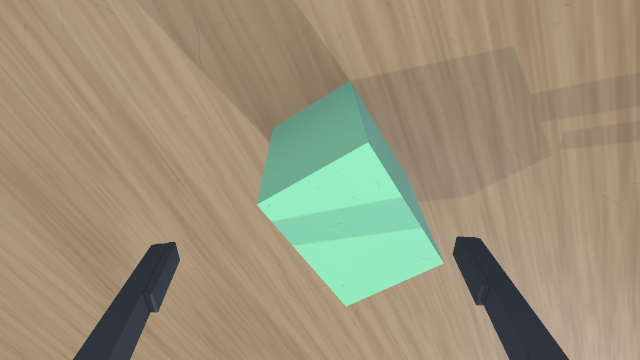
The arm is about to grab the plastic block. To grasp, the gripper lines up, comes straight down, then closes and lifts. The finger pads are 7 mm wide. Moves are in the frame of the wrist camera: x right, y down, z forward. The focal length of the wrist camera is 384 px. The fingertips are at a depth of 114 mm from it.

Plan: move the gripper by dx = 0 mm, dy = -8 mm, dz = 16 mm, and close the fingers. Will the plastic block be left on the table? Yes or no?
No
